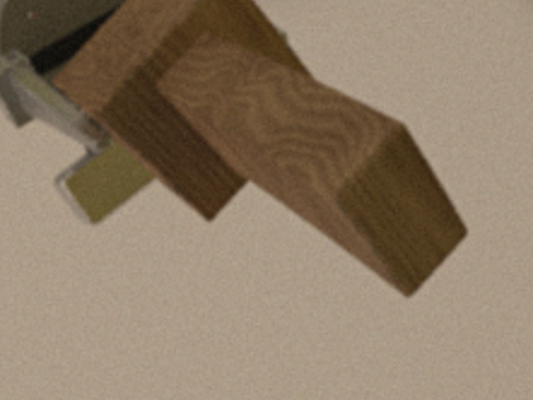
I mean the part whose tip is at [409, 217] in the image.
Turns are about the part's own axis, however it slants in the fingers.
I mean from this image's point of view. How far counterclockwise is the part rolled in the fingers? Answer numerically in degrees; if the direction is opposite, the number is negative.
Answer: 19

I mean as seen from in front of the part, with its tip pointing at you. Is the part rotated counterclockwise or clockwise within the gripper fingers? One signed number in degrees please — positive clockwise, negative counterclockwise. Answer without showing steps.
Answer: -19
